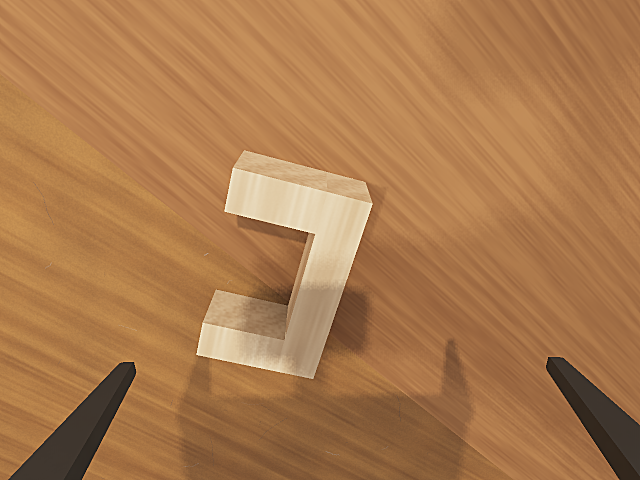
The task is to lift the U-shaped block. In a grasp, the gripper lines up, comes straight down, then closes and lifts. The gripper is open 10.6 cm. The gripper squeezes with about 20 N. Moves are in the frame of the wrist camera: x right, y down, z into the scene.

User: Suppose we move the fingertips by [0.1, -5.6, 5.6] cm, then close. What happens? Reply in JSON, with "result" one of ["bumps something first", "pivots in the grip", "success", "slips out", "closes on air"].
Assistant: {"result": "slips out"}
